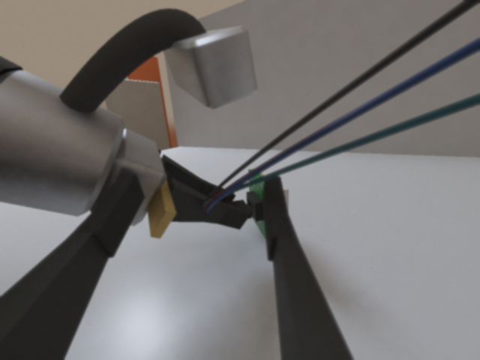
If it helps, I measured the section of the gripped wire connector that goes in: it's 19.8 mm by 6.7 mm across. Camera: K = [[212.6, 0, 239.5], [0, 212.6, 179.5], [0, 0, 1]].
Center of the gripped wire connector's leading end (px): (247, 208)
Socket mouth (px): (250, 206)
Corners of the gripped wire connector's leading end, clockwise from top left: (243, 199), (253, 212), (251, 218), (242, 205)
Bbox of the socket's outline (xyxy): [247, 199, 253, 213]
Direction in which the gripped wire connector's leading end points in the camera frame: [0.90, -0.07, 0.43]
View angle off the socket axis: 77°
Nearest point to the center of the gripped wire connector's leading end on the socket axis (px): (244, 207)
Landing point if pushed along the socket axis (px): (254, 207)
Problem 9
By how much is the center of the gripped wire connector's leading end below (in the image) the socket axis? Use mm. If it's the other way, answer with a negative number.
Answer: 2.0
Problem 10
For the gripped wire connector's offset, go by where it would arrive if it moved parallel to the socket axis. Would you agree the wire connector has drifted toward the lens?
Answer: Yes
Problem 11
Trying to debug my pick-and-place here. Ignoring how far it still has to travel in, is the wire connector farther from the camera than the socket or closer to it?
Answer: Closer
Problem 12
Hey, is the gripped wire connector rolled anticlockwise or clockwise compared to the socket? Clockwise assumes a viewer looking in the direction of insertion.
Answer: Clockwise
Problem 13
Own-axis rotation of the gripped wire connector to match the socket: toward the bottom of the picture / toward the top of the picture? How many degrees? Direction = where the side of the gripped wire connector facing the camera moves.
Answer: Up, 15°
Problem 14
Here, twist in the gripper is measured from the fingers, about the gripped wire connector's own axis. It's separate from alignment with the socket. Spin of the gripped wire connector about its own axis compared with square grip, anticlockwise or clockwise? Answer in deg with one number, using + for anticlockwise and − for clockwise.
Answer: 0
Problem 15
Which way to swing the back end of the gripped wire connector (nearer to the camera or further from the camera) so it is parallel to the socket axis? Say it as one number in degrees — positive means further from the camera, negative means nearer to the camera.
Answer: 15
